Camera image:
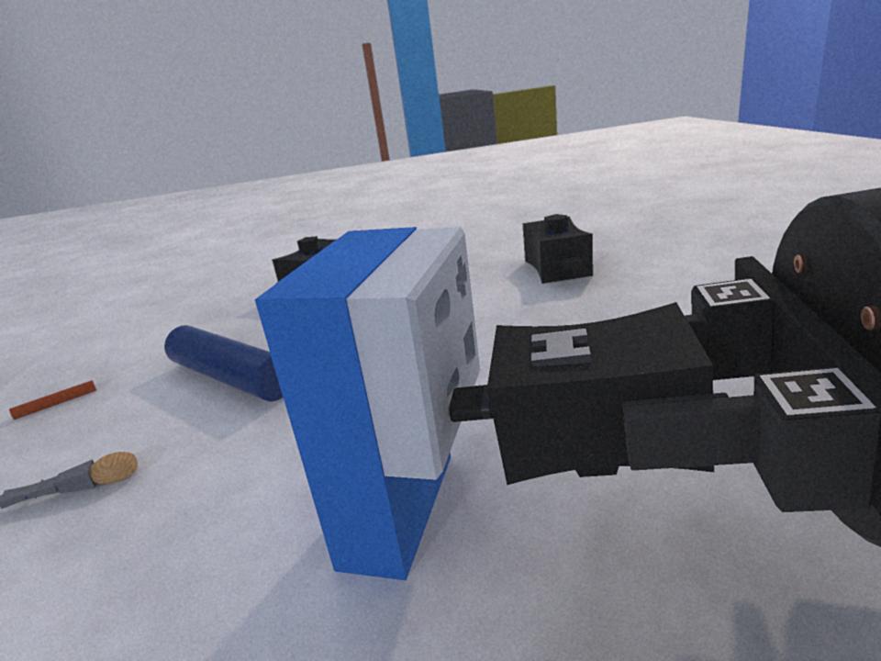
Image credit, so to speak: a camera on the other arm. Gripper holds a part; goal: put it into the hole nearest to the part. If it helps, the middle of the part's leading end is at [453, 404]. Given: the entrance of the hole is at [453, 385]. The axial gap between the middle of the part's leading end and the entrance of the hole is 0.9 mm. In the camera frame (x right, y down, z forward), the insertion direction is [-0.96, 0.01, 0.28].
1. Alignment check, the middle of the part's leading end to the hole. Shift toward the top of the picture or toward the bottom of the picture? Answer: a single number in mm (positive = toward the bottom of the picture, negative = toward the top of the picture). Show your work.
Tip at [453, 404], hole at [453, 385]
Gap along the axis ≈ 0.9 mm
Pushed straight in, it lands at [450, 404]
Its miss has a component of 19.3 px toward the bottom of the picture
Scale that way ≈ 3.46 px/mm
Offset = 19.3 / 3.46 = 5.6 mm
Final answer: -5.6
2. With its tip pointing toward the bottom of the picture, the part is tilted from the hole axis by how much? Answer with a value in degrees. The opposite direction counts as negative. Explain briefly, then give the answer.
Tip at [453, 404]
50 mm back along its center line: [634, 387]
If it were straight, that would be at [637, 410]
The difference has a component of 23.6 px toward the top of the picture
At about 3.81 px/mm, that's 23.6 / 3.81 = 6.2 mm
Its back end leans asin(6.2 / 50) = 7° that way, so its tip points toward the bottom of the picture
Final answer: 7
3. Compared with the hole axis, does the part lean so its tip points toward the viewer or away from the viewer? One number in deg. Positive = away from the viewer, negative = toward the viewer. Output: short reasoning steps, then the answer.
If it were straight, the part would be seen about 75° from end-on
It's seen about 77° from end-on
Its back end leans 77 - 75 = 2° away from the viewer, so its tip points toward the viewer
Final answer: -2
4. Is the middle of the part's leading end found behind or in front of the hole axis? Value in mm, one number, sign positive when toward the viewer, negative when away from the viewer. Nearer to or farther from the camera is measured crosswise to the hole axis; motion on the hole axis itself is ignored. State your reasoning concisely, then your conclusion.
Tip at [453, 404], hole at [453, 385]
Gap along the axis ≈ 0.9 mm
Pushed straight in, it lands at [450, 404]
Its miss has a component of 2.6 px toward the viewer
Scale that way ≈ 0.89 px/mm
Offset = 2.6 / 0.89 = 2.9 mm
Final answer: 2.9
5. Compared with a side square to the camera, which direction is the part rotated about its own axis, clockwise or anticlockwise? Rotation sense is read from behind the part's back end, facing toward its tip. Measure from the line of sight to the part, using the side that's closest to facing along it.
anticlockwise
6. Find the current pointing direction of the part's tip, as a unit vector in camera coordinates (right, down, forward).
[-0.97, 0.12, 0.23]
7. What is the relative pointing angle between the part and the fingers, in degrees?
0 degrees
